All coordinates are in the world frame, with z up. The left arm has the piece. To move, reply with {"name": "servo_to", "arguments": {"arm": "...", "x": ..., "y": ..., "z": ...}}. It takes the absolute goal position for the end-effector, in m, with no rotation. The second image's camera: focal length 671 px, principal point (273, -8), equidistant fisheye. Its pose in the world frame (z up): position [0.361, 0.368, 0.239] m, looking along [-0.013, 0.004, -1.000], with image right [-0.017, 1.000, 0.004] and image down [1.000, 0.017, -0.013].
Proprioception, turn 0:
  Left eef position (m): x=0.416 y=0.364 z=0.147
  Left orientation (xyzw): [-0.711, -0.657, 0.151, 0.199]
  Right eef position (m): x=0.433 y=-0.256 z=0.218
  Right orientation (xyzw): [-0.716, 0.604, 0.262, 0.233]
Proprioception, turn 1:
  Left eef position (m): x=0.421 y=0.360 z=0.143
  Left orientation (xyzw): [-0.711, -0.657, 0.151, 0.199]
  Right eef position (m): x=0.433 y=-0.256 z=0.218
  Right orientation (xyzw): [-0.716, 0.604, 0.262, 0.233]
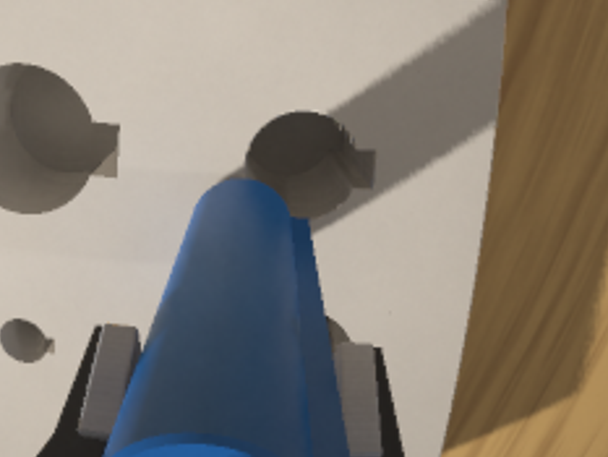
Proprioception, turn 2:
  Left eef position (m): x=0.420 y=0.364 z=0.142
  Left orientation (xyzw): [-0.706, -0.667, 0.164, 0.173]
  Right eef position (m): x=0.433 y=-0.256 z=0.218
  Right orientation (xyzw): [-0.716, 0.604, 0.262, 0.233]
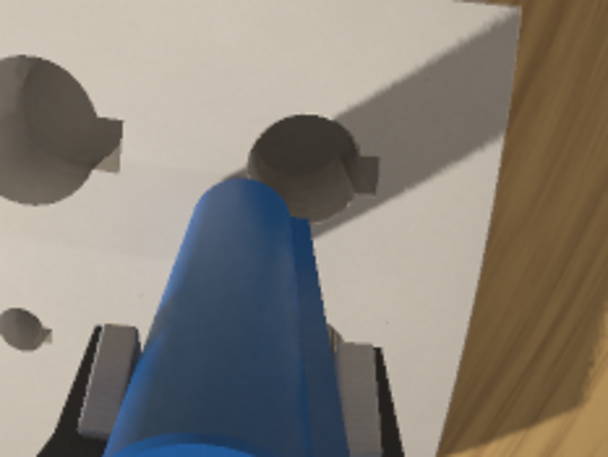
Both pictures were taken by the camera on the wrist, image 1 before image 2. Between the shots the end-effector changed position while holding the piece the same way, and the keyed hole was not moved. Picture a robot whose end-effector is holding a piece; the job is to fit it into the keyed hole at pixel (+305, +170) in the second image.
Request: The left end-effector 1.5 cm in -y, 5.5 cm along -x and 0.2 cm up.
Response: {"name": "servo_to", "arguments": {"arm": "left", "x": 0.365, "y": 0.349, "z": 0.144}}

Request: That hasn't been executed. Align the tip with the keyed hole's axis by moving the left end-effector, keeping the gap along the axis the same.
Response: {"name": "servo_to", "arguments": {"arm": "left", "x": 0.405, "y": 0.381, "z": 0.142}}
